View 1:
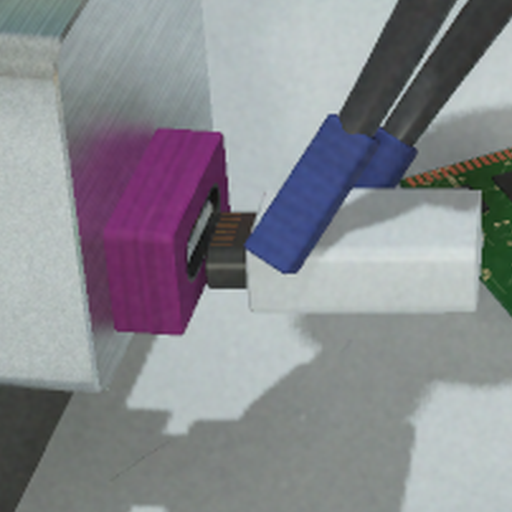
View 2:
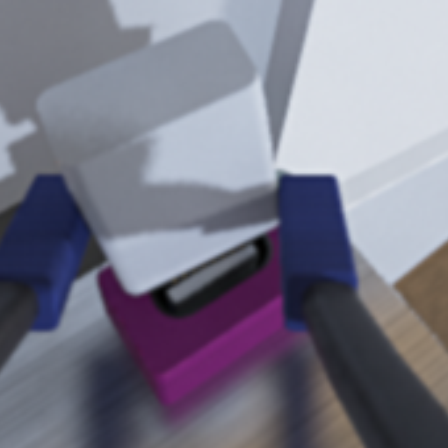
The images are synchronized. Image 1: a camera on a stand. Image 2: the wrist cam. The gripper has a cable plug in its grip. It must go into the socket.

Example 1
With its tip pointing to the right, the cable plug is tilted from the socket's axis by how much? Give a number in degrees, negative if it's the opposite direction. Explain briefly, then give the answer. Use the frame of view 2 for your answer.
Tip at (200, 247)
30 mm back along its center line: (169, 153)
If it were straight, that would be at (190, 139)
The difference has a component of 22.2 px to the left
At about 7.19 px/mm, that's 22.2 / 7.19 = 3.1 mm
Its rear end leans asin(3.1 / 30) = 6° that way, so its tip points to the right
Answer: 6

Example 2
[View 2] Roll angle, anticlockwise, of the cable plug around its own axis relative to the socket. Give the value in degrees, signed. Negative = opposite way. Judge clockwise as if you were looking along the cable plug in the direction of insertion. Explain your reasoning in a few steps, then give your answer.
Across its tip, its midline runs from (144, 274) to (253, 220)
Matched to the socket, that would run from (148, 282) to (249, 213)
So it's rolled about 9° clockwise
Answer: -9

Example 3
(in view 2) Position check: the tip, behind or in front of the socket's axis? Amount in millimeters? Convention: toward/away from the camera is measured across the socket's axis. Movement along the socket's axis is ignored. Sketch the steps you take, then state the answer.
View 2: tip at (200, 247), socket at (212, 268)
View 1: tip at (214, 250), socket at (203, 232)
Let g be the gap along the axis, d the offset away from view 2's camera, and s the offset to the right in view 2
s ≈ -1.7 mm
In view 2 it looks 3.6 mm out along the axis: 0.46 g + 0.89 d + 0.01 s = 3.6
In view 1 it looks 2.1 mm out along the axis: 0.97 g + 0.03 d - 0.25 s = 2.1
Solving: g = 1.6 mm, d = 3.2 mm
Answer: Behind, 3.2 mm

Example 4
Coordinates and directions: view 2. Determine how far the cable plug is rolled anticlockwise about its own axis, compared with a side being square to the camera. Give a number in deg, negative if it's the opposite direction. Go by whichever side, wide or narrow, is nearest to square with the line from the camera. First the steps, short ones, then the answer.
Across its tip, its midline runs from (144, 274) to (253, 220)
Square to the camera, that would run from (142, 268) to (256, 225)
So it's rolled about 6° anticlockwise
Answer: 6

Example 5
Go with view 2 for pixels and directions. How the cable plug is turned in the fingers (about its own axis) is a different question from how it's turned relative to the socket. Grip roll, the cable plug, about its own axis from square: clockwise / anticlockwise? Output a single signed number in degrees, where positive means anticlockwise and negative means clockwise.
26

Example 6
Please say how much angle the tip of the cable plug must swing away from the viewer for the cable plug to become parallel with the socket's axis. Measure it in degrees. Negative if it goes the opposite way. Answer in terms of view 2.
-4
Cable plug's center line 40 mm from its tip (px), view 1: (445, 249)
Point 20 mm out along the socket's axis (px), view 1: (318, 240)
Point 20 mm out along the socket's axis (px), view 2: (207, 203)
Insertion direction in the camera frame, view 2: [0.00, 0.70, 0.72]
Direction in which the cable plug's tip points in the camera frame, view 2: [0.09, 0.64, 0.76]
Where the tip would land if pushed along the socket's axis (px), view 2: (200, 251)
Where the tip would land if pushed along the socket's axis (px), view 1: (205, 249)

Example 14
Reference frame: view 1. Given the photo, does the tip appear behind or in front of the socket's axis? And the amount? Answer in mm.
Behind, 2.2 mm

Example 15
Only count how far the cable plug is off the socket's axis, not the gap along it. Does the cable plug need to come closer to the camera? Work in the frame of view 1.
Yes.
